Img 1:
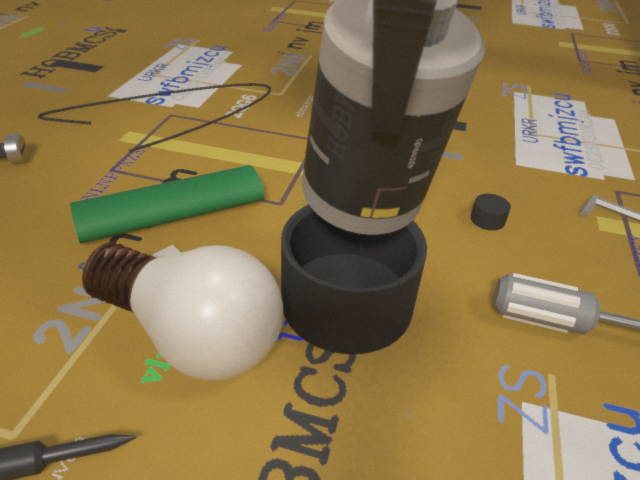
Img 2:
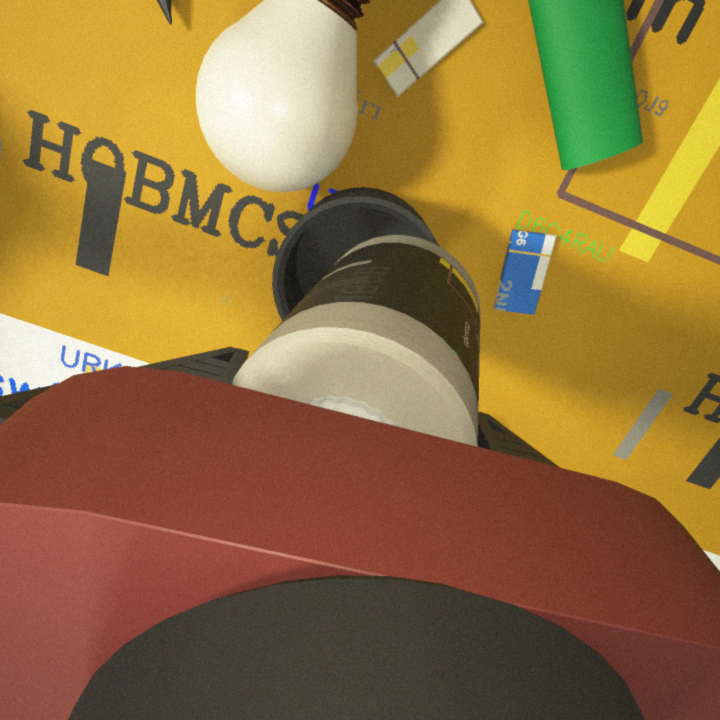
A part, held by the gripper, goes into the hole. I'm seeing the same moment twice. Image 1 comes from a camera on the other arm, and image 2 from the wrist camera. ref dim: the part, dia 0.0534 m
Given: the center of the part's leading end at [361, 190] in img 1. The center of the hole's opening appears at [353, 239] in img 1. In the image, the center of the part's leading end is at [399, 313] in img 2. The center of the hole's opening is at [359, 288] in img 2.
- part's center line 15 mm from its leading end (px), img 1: [368, 165]
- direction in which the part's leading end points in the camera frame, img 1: [-0.11, 0.62, 0.77]
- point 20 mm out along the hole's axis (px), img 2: [358, 304]
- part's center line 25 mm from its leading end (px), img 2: [386, 344]
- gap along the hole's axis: 16 mm
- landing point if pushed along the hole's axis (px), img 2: [397, 299]
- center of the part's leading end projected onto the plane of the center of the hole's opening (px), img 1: [358, 219]
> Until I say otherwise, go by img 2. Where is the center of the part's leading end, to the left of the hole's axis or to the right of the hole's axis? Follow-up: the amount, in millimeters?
14 mm right
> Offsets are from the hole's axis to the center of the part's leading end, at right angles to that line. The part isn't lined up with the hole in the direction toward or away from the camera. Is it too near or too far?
Too far
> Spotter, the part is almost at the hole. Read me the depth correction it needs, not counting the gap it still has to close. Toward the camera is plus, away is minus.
+5 mm
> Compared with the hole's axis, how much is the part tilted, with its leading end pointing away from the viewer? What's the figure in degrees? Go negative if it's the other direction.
-3.5
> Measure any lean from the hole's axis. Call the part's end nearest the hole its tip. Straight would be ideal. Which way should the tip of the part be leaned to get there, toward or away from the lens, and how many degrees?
Away from the lens, 3.5°
